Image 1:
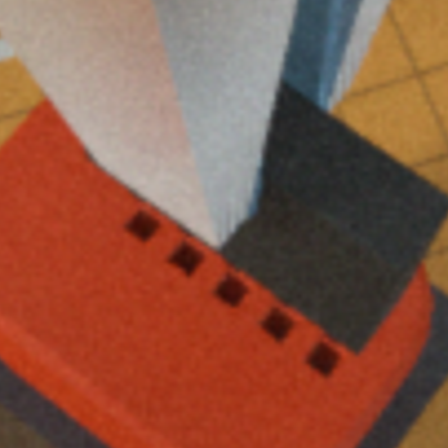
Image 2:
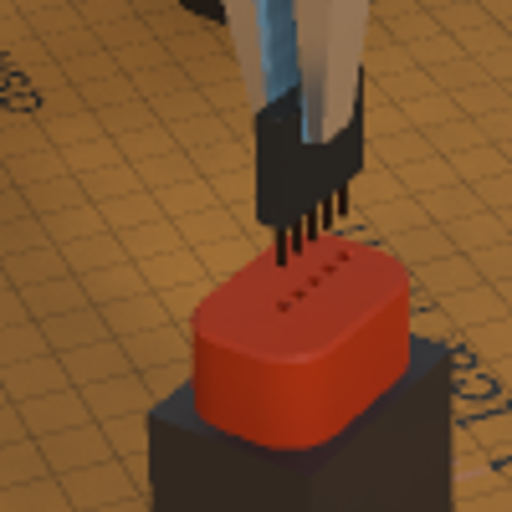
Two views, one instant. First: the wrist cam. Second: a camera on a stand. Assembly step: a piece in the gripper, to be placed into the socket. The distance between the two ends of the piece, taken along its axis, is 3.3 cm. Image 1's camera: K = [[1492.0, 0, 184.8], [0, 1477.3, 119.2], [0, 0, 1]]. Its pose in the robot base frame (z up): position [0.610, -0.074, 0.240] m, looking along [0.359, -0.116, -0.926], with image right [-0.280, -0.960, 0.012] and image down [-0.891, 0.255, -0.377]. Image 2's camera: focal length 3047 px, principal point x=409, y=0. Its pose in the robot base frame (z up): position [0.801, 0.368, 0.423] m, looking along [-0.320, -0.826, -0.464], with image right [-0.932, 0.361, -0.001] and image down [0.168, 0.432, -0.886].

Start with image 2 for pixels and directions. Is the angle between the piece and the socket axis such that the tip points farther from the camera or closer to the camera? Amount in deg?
0°

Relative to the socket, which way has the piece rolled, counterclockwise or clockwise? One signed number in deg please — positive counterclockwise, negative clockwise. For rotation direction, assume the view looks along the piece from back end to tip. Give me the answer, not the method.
0
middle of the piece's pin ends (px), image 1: x=236, y=261
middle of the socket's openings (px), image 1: x=232, y=289
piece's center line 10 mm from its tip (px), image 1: x=242, y=225
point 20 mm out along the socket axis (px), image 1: x=243, y=220
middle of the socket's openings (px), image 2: x=313, y=280
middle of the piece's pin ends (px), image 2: x=312, y=240
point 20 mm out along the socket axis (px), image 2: x=311, y=189
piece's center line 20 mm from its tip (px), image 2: x=310, y=147
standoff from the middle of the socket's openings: 8.9 mm
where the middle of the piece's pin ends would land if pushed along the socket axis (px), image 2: x=313, y=280
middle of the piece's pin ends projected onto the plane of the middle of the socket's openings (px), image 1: x=232, y=289

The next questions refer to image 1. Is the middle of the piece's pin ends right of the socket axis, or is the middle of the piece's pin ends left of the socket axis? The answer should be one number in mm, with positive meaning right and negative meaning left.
0.0
